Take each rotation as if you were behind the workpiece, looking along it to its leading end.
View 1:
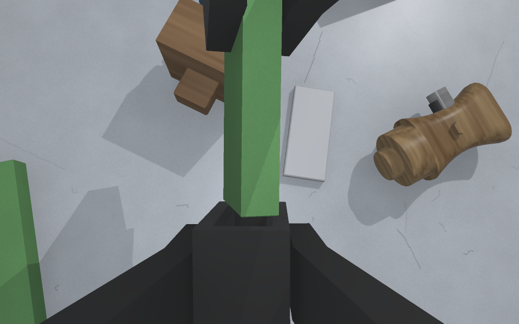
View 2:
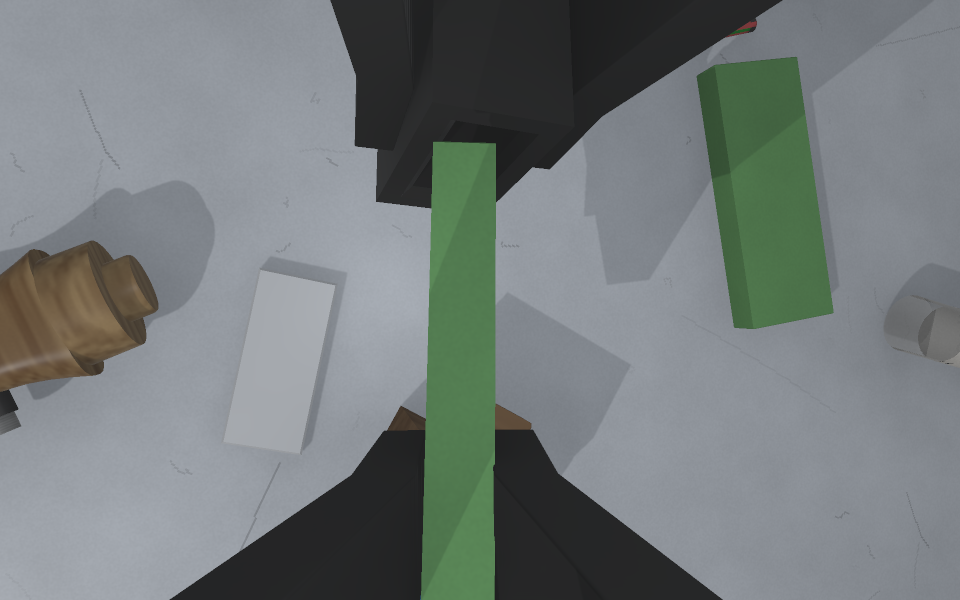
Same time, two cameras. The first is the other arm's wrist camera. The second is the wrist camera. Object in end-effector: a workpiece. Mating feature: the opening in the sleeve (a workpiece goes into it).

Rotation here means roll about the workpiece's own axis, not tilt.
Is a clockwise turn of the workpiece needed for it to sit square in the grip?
No

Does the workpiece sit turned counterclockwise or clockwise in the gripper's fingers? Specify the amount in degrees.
2° clockwise
